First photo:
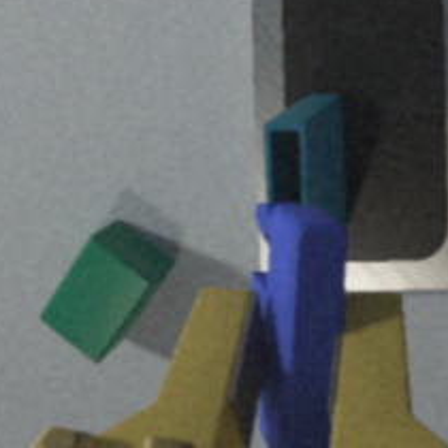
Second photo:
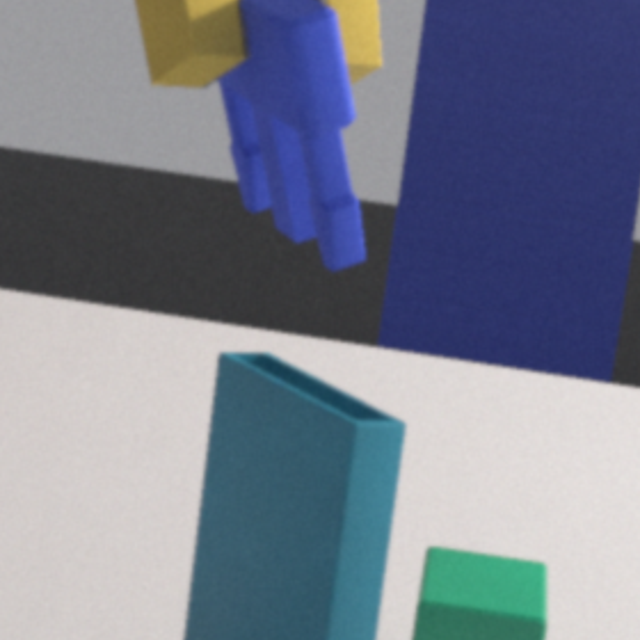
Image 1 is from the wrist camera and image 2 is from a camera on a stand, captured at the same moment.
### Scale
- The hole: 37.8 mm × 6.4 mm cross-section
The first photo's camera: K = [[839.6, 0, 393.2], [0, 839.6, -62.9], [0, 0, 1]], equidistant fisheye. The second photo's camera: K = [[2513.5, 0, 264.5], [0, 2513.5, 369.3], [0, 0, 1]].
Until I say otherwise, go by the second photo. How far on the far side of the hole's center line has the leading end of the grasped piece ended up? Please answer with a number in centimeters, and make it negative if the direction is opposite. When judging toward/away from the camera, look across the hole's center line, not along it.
0.79
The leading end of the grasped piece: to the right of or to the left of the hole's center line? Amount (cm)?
Left, 0.39 cm
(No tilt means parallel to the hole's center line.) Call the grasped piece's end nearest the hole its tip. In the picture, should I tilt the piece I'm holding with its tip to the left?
Yes
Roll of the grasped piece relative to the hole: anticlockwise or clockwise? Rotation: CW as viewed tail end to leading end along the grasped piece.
Clockwise
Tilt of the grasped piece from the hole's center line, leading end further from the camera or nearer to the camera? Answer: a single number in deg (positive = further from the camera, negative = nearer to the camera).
14.1
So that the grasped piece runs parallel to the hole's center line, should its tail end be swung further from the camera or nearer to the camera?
Further
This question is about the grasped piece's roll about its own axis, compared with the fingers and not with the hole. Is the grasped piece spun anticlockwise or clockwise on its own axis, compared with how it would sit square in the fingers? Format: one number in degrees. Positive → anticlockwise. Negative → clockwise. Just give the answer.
-5.9
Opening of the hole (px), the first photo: (287, 217)
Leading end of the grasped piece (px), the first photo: (265, 288)
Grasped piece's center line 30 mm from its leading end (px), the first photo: (299, 339)
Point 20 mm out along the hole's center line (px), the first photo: (268, 243)
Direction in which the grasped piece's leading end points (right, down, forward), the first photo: [-0.32, 0.13, 0.94]
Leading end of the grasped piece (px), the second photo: (303, 231)
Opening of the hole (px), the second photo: (309, 385)
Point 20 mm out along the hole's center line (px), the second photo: (326, 254)
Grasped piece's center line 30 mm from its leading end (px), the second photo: (265, 44)
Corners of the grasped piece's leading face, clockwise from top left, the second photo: (243, 206), (275, 195), (366, 259), (333, 271)
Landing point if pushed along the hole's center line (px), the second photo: (285, 370)
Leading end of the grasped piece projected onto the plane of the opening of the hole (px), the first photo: (285, 257)
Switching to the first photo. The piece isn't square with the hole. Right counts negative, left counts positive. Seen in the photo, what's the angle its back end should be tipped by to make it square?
21.9°
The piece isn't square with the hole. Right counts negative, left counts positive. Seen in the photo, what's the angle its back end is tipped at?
-21.9°
